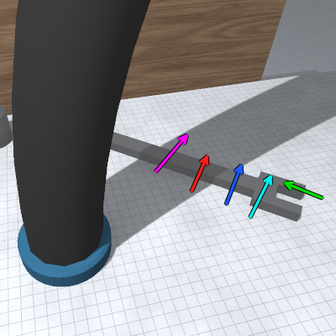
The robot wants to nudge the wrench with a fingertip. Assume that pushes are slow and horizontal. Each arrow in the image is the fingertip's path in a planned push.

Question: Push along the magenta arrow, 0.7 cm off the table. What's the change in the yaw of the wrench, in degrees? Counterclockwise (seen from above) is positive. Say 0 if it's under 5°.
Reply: -34
